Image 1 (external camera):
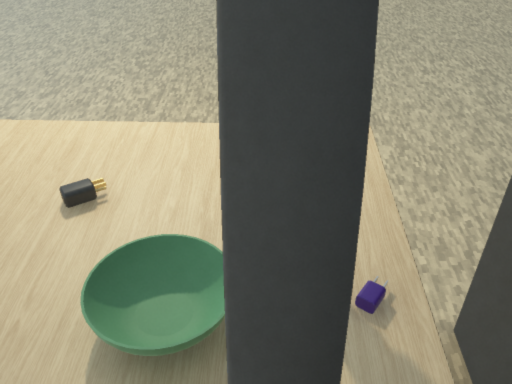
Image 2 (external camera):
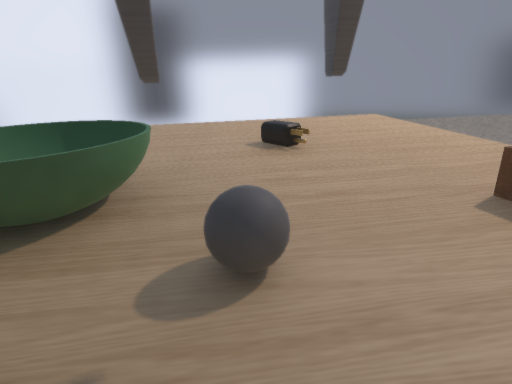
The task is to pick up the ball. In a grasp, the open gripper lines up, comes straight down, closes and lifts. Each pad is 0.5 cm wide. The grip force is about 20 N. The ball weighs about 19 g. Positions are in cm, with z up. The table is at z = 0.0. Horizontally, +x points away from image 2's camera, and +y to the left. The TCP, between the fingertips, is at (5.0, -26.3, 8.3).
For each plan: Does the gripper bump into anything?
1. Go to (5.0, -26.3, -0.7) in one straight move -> Yes
